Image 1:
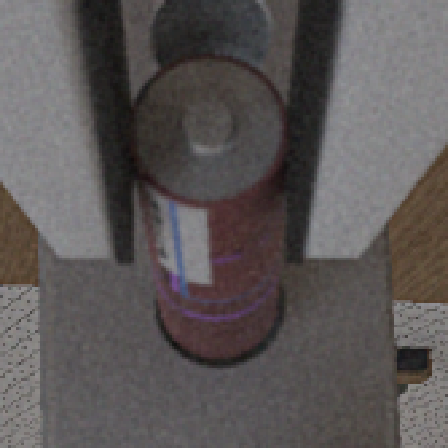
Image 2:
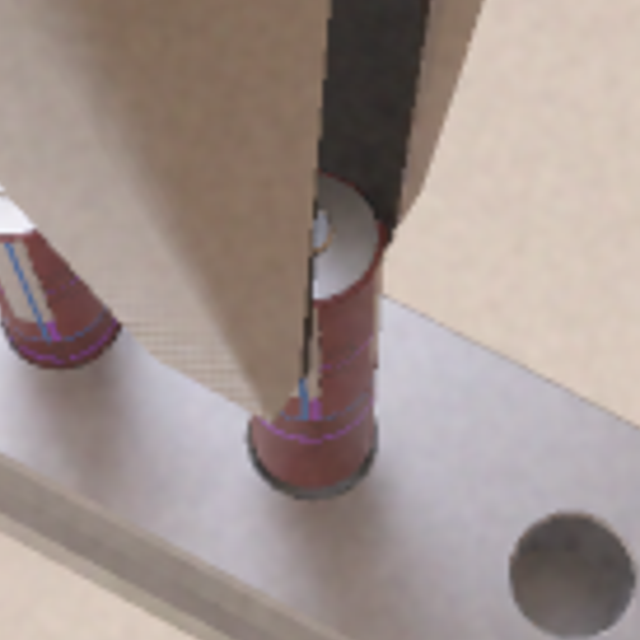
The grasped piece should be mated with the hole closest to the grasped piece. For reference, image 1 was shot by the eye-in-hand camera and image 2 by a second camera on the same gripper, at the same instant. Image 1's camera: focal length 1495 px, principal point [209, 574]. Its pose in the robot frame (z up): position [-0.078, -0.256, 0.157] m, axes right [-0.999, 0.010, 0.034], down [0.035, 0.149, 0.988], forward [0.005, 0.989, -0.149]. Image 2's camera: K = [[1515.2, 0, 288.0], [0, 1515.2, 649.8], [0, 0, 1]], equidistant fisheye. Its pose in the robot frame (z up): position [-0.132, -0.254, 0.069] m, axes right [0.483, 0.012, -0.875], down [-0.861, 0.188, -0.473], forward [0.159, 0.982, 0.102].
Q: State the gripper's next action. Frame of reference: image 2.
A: It's lined up and straight, so guide it straight in.
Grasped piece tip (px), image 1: [218, 301]
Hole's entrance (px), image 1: [220, 304]
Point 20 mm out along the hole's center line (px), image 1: [219, 244]
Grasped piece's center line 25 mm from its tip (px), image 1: [214, 229]
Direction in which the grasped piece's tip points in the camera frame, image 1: [0.02, 0.12, 0.99]
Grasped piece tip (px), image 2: [312, 432]
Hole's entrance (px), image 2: [312, 437]
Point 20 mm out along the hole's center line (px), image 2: [313, 377]
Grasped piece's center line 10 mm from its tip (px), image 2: [311, 401]
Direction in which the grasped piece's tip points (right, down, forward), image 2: [0.03, 0.21, 0.98]
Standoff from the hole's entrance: 0.13 cm
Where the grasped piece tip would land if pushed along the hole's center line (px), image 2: [312, 436]
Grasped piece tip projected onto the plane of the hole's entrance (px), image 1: [218, 305]
